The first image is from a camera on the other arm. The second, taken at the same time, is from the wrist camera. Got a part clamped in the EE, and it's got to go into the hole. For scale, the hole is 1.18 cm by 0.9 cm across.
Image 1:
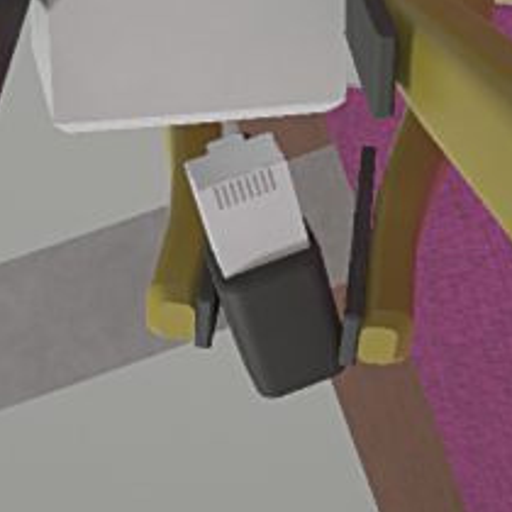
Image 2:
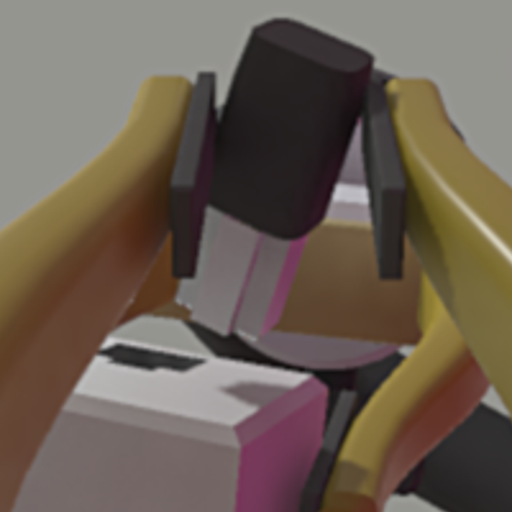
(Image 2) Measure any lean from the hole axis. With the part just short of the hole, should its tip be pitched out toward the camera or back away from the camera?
Out toward the camera
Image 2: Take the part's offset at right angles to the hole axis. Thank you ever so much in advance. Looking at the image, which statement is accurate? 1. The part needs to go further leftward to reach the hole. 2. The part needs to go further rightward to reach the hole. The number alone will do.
1
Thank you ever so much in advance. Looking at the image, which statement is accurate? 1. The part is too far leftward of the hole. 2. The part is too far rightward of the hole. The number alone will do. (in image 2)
2
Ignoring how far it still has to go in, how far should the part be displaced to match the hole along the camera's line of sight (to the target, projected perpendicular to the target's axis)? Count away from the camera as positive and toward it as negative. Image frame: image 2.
+3.2 mm
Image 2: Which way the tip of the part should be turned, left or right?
It should be turned to the right.
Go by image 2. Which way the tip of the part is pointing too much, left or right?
It points too much to the left.
